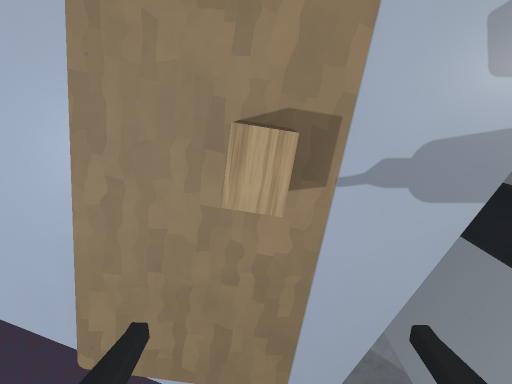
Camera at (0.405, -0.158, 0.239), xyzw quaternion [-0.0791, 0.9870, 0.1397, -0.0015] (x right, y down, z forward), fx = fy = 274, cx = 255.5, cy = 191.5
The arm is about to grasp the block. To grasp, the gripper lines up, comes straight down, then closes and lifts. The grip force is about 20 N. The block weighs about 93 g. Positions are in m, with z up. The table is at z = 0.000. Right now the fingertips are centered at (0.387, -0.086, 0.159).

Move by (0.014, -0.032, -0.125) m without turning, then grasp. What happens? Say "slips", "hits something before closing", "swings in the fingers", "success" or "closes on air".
success
